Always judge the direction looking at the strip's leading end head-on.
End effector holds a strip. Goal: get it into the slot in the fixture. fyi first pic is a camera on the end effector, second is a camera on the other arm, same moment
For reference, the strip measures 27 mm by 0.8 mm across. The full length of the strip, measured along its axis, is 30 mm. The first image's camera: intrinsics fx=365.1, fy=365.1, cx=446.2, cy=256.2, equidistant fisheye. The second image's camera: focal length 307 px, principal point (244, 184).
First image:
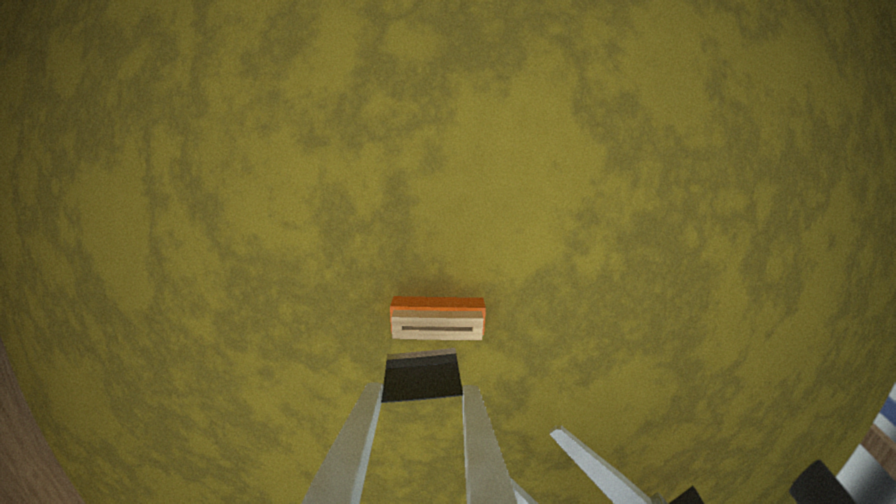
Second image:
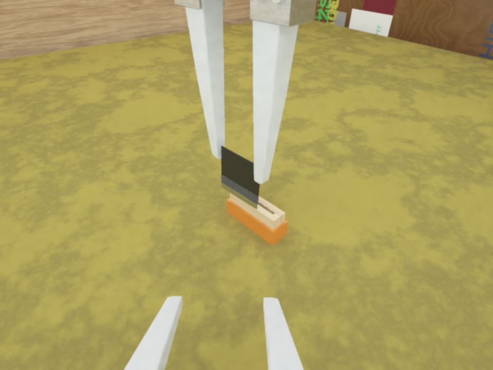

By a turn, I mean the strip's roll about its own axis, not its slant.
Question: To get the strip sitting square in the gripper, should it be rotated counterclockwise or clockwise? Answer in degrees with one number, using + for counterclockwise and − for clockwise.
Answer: 5.6
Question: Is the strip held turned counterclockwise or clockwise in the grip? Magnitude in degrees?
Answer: clockwise, 5.6 degrees
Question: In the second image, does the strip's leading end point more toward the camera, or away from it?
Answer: away
